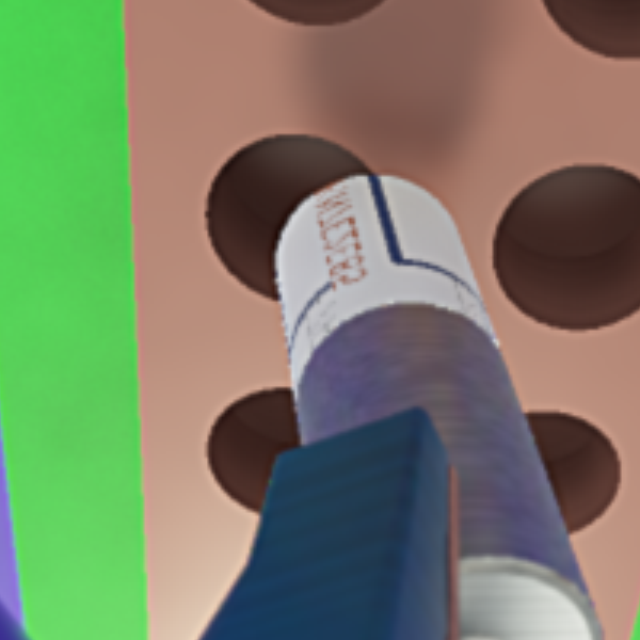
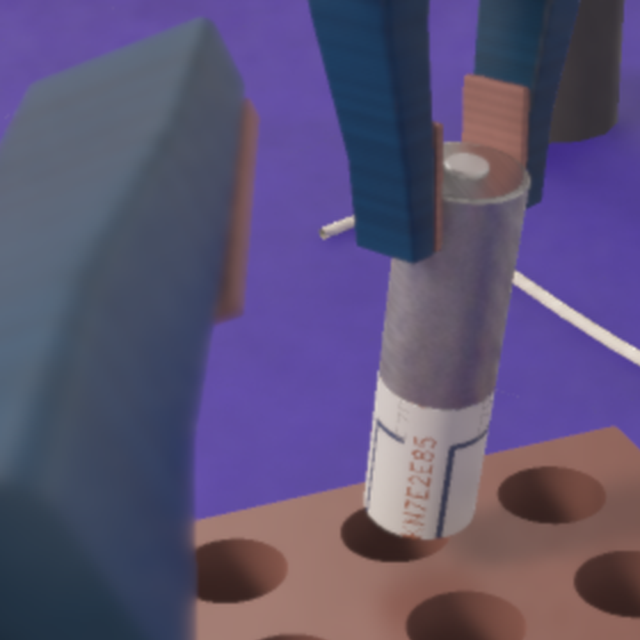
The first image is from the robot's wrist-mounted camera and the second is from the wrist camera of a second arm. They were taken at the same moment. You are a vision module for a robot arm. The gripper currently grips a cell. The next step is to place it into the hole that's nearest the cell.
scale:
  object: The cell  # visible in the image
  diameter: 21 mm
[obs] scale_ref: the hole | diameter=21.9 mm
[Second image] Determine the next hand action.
Tilt the cell's back end 7 deg to the left and 6 deg away from the viewer, pivoting on its leading end. Shift the cell 5 mm to the left and 7 mm away from the viewer. Then slide it straight in.
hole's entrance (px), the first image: (298, 223)
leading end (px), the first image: (369, 264)
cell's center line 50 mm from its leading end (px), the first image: (434, 521)
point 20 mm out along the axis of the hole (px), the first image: (287, 313)
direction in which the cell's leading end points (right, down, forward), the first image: [-0.15, -0.65, 0.74]
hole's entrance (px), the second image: (395, 531)
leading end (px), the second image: (419, 505)
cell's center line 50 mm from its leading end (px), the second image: (451, 276)
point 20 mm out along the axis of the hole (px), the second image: (393, 443)
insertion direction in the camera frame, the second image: [0.03, 0.83, 0.56]
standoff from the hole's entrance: 11 mm
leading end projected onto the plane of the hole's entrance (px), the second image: (419, 552)
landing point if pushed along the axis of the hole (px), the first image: (372, 218)
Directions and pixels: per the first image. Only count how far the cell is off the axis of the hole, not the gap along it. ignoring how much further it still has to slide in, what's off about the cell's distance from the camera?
it's too close
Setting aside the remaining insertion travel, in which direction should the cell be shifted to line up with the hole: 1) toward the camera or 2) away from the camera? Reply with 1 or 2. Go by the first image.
2
